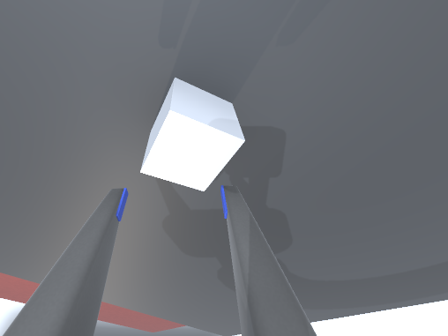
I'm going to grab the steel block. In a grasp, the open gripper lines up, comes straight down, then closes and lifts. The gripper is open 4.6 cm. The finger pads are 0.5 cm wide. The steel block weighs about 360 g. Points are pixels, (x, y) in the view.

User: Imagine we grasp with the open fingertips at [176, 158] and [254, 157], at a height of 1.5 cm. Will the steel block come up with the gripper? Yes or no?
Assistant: No
